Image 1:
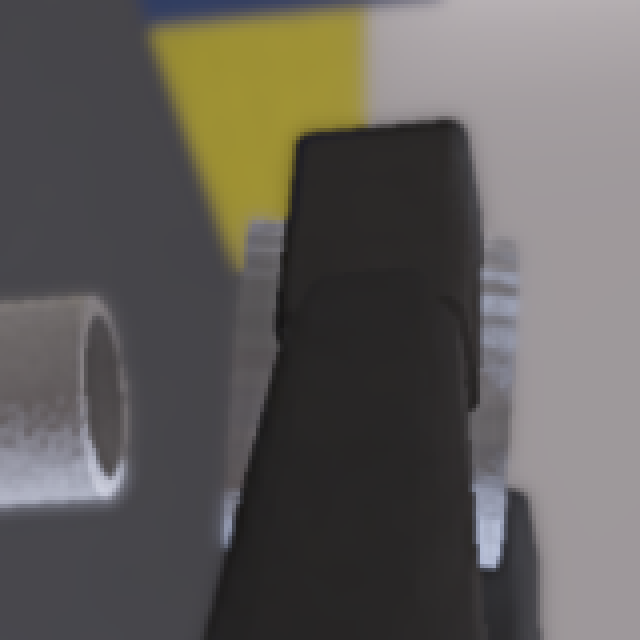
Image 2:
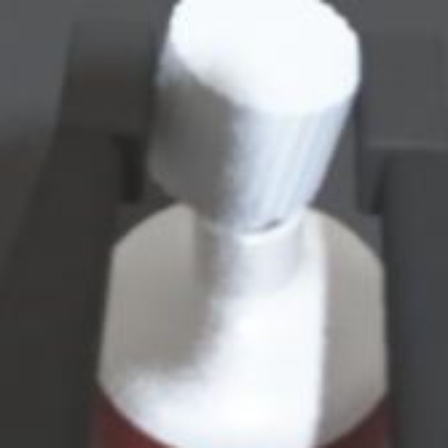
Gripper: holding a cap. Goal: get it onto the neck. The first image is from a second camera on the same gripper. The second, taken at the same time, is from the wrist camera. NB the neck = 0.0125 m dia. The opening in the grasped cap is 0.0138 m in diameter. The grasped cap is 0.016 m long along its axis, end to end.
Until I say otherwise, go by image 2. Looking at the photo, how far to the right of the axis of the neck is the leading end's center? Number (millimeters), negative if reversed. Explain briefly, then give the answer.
Leading end at (231, 153), neck at (248, 198)
Gap along the axis ≈ 8.9 mm
Pushed straight on, it lands at (229, 211)
Its miss has a component of 18.6 px to the left
Scale that way ≈ 9.12 px/mm
Offset = 18.6 / 9.12 = 2.0 mm
Answer: -2.0
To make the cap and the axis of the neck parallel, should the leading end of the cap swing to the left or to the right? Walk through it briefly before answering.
Leading end at (231, 153)
10 mm back along its center line: (253, 86)
If it were straight, that would be at (233, 84)
The difference has a component of 20.0 px to the right
At about 9.78 px/mm, that's 20.0 / 9.78 = 2.0 mm
Its back end leans asin(2.0 / 10) = 12° that way, so its leading end points to the left
Answer: right
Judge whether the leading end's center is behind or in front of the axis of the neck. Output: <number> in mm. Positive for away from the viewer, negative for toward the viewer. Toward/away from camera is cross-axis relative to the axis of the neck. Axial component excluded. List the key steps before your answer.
Image 2: leading end at (231, 153), neck at (248, 198)
Image 1: leading end at (238, 382), neck at (104, 396)
Let g be the gap along the axis, d the offset away from image 2's camera, and s the offset to the right in image 2
s ≈ -2.0 mm
In image 2 it looks 4.6 mm out along the axis: 0.69 g + 0.73 d + 0.01 s = 4.6
In image 1 it looks 8.0 mm out along the axis: 0.97 g + 0.17 d + 0.15 s = 8.0
Solving: g = 8.9 mm, d = -2.1 mm
Answer: -2.1
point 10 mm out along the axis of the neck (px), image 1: (264, 382)
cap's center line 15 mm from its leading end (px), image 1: (487, 400)
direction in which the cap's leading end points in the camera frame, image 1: [-1.00, -0.07, 0.01]
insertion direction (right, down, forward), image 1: [-0.99, 0.09, 0.15]
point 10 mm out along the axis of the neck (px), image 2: (251, 133)
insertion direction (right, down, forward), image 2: [-0.01, 0.78, 0.63]
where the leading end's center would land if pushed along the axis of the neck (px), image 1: (93, 394)
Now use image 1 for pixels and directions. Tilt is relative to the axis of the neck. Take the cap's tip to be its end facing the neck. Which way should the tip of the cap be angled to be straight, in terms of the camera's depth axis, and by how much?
Away from the camera, 8°
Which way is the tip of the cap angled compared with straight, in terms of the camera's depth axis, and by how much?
Toward the camera, 8°
